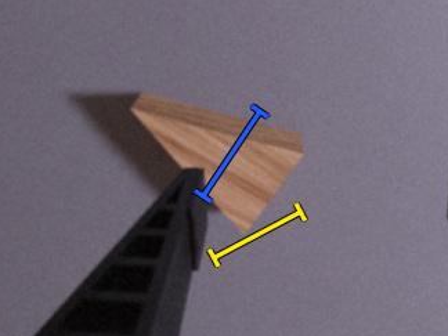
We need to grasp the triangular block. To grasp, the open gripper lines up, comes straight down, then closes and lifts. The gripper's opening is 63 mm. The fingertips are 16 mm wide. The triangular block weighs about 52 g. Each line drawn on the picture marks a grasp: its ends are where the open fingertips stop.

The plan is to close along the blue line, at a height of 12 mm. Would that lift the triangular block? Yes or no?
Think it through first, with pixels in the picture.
Open fingertips: [203, 196] and [259, 111]
Way in: clear.
The fingers overlap it by 19 mm from their tips.
Width at the pads: 45 mm
Once gripped, the pads press on it about 20° from head-on.
Weight: about 52 g
Center of mass: [228, 156], 1 mm horizontally from the middle of where it's gripped
The pads can hold that.
Answer: Yes
